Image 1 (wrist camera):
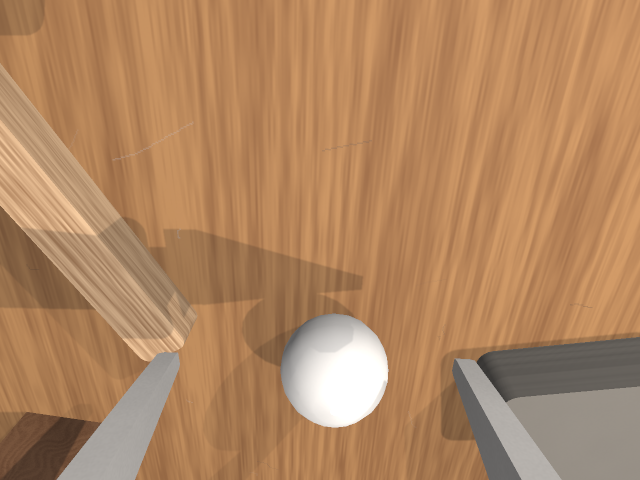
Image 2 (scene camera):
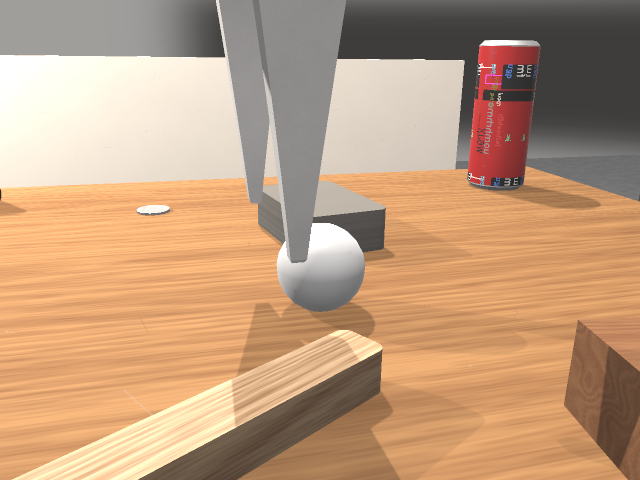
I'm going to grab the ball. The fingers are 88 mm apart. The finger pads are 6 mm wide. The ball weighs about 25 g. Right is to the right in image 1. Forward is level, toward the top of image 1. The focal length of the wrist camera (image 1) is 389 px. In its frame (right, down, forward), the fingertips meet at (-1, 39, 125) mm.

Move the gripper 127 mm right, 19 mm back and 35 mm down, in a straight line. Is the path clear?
No.

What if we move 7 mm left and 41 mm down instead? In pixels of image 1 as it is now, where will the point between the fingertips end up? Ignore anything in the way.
(301, 291)
